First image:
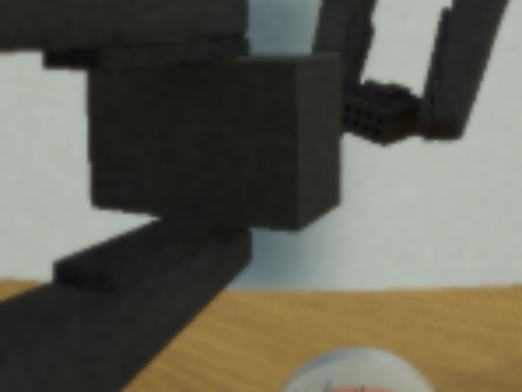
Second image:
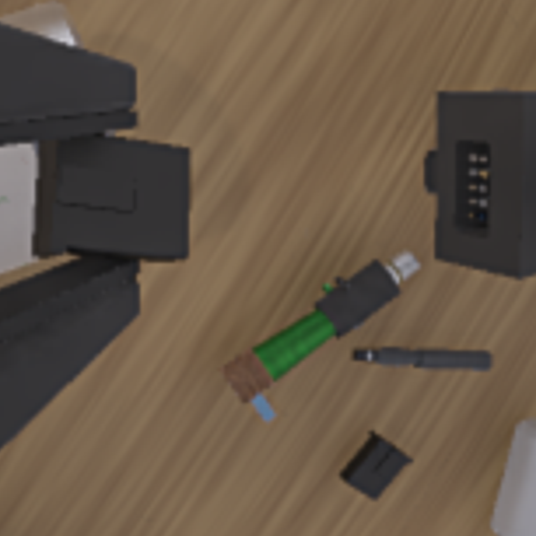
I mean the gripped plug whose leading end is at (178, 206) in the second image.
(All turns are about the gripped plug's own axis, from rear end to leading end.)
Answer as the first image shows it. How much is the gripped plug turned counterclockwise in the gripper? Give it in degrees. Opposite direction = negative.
-16
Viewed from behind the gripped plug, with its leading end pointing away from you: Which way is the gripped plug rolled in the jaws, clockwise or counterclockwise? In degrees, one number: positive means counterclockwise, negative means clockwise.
+16
